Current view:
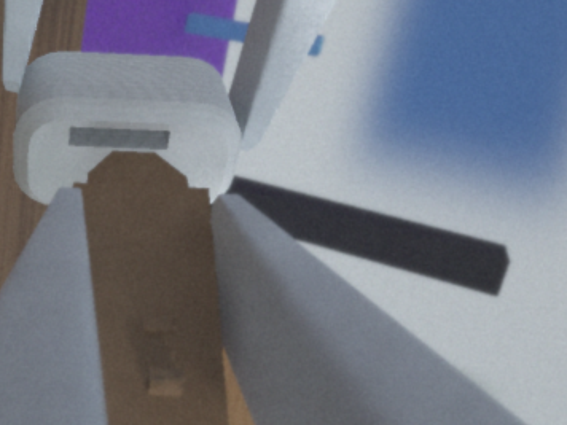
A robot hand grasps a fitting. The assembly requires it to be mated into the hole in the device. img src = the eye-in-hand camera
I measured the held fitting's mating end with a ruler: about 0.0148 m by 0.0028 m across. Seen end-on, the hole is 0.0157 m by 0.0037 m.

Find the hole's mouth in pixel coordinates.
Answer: (119, 138)
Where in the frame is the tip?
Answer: (133, 154)
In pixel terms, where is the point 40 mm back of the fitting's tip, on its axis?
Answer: (158, 381)
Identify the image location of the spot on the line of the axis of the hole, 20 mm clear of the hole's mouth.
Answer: (128, 224)
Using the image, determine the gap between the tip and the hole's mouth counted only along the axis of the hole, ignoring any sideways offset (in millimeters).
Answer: 1.6 mm
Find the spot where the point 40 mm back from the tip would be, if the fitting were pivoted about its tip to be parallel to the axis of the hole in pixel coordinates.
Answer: (161, 368)
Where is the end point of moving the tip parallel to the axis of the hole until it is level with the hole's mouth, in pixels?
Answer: (132, 148)
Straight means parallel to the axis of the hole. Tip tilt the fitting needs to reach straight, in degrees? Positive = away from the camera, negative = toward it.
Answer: +3°
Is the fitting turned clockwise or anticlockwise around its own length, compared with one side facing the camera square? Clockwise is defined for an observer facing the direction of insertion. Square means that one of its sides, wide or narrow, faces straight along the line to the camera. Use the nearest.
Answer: Clockwise
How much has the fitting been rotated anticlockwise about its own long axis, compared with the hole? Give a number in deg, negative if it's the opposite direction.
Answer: 0
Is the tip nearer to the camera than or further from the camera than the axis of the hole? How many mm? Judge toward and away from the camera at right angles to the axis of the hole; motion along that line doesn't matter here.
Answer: Further, 2.2 mm
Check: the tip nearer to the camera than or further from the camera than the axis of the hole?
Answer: Further
